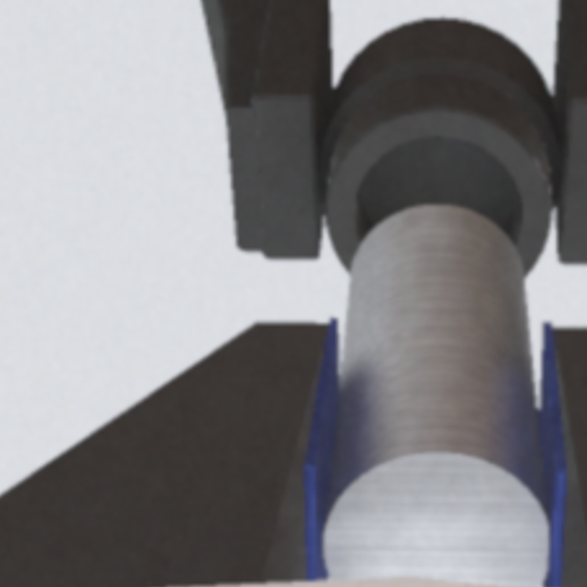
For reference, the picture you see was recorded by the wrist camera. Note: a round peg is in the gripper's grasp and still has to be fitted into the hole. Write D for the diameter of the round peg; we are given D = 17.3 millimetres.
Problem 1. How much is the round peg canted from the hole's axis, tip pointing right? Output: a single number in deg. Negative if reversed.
-1.0
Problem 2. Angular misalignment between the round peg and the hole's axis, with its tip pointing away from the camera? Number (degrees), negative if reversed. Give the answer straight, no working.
0.5
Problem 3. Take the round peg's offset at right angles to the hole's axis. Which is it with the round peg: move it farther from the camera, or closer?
Move it farther from the camera, 4.9 mm.
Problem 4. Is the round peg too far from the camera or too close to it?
Too close to the camera, by 4.9 mm.
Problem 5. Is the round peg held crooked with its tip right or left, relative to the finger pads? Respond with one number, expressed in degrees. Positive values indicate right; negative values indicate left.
-1.0
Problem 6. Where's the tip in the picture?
(437, 285)
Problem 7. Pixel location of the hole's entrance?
(438, 215)
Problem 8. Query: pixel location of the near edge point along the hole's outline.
(441, 136)
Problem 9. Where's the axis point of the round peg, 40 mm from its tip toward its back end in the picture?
(437, 509)
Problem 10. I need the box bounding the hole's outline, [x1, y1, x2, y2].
[354, 136, 522, 290]
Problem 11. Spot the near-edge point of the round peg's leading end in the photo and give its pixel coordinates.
(440, 204)
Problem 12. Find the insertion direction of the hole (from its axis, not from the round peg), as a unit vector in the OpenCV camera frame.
[0.04, -0.49, 0.87]
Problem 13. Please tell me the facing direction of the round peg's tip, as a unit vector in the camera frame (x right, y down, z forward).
[0.02, -0.48, 0.88]
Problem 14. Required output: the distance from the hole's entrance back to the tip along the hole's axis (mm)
27.6 mm
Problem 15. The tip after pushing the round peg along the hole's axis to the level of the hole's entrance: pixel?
(441, 175)
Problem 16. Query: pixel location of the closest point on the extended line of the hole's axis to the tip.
(433, 329)
